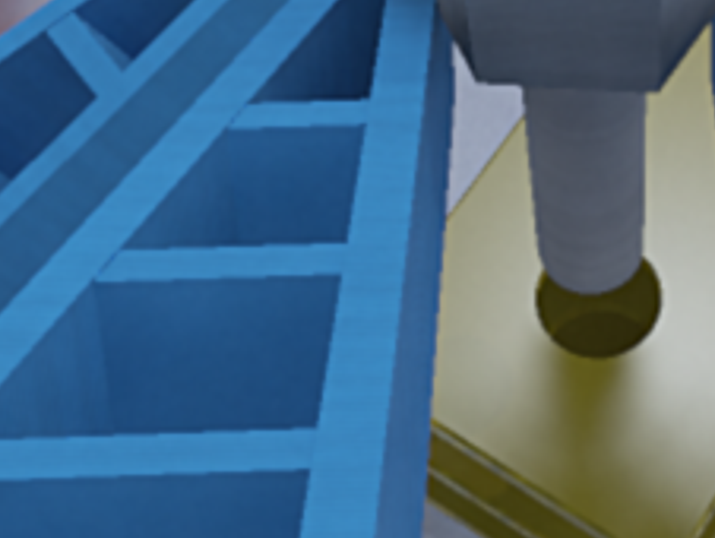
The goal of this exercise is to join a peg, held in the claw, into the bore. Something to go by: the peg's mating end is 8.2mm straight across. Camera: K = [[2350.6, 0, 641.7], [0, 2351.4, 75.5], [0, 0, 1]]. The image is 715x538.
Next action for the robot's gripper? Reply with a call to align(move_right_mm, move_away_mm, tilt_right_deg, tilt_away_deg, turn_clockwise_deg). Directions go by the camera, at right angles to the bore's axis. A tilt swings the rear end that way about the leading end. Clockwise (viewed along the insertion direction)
align(0.5, 0.2, 0, 0, 0)
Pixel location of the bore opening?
(598, 297)
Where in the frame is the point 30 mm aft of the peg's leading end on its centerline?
(583, 71)
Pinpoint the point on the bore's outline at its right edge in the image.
(662, 295)
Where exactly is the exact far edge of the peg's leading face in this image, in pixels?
(588, 192)
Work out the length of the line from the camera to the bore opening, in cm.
19.2 cm
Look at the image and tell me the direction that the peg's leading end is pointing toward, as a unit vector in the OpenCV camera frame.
[0.00, 0.43, 0.90]
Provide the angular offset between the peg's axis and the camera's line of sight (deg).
22°
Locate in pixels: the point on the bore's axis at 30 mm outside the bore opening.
(593, 147)
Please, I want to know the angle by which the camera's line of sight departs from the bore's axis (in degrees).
20°
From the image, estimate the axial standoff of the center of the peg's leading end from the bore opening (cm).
1.3 cm
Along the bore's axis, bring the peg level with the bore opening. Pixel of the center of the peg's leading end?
(593, 300)
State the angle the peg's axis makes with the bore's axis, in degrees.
0°
